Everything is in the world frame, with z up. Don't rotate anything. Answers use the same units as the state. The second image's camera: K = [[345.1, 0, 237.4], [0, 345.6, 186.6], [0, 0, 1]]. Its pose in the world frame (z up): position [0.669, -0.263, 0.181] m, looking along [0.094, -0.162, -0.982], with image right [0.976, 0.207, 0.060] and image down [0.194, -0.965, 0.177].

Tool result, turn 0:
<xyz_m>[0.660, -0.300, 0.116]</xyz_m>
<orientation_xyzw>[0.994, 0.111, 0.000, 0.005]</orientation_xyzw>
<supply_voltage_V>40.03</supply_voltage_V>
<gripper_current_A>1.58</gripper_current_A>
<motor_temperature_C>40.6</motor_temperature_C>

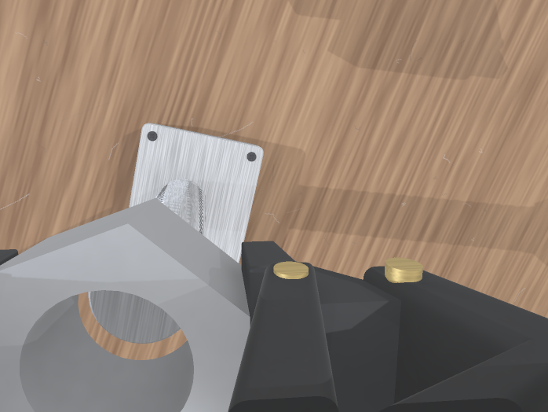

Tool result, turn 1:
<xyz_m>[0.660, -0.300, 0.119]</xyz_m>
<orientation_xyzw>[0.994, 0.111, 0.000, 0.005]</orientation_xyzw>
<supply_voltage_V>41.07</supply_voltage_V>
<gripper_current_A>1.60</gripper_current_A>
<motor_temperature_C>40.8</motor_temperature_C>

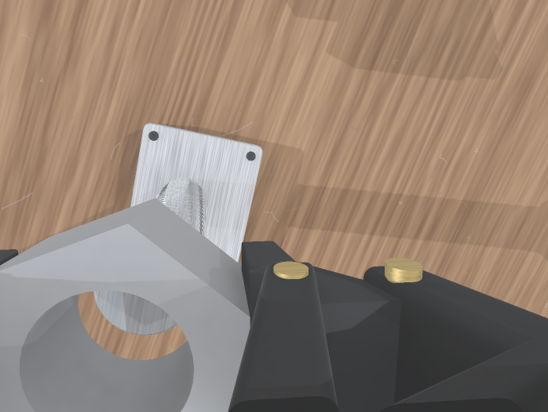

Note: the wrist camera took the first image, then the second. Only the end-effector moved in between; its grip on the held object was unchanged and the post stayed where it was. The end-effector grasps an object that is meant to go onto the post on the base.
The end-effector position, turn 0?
[0.660, -0.300, 0.116]
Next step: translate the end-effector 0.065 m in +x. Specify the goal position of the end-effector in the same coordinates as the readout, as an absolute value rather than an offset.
[0.725, -0.300, 0.119]
